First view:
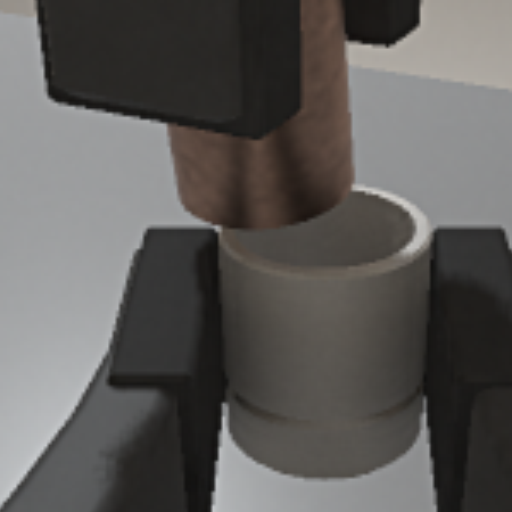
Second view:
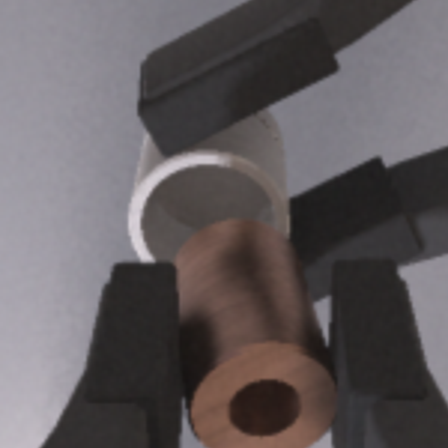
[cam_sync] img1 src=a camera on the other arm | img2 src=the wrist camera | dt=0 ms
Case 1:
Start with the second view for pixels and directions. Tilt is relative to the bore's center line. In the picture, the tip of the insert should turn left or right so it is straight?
right

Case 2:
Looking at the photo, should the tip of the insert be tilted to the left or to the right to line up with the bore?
To the right.

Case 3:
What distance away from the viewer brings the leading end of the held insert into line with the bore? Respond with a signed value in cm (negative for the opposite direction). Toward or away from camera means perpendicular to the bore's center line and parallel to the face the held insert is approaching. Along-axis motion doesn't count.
-0.4
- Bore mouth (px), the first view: (324, 225)
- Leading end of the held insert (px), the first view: (266, 182)
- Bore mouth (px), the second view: (209, 226)
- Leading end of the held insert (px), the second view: (235, 276)
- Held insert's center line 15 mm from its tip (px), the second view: (250, 343)
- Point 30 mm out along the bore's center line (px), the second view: (200, 359)
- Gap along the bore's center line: 0.5 cm
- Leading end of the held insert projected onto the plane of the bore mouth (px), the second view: (236, 256)
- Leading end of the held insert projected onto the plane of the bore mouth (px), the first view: (267, 230)
